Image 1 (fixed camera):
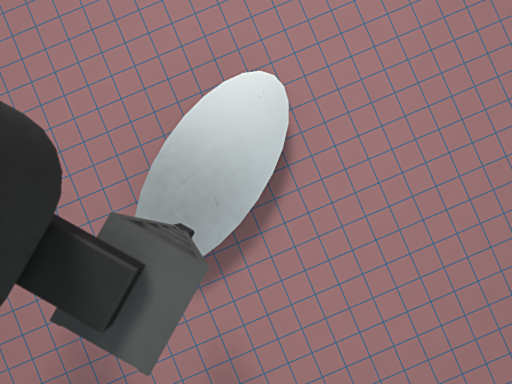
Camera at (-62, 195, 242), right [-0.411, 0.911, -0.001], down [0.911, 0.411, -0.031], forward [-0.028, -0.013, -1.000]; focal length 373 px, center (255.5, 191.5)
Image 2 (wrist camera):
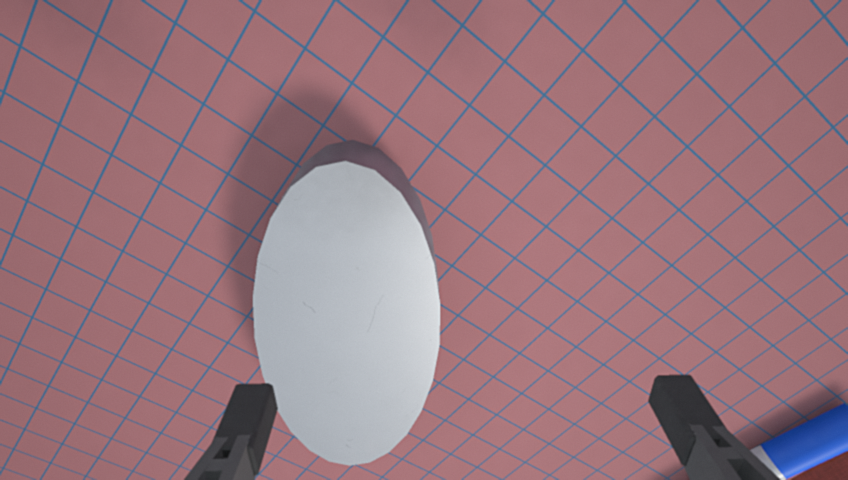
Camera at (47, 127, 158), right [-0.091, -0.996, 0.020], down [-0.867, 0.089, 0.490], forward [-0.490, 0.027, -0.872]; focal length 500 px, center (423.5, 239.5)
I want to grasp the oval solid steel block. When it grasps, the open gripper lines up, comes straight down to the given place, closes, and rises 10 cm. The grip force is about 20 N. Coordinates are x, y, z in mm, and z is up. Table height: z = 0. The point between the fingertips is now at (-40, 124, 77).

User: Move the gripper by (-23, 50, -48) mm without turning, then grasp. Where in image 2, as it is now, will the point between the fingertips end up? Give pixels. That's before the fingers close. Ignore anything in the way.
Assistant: (307, 345)

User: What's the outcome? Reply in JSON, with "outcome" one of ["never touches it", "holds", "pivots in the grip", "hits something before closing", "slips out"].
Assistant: {"outcome": "never touches it"}

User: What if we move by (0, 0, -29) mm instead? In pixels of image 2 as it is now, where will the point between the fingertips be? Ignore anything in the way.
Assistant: (454, 313)

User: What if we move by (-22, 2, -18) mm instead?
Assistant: (455, 399)

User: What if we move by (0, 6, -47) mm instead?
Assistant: (432, 278)
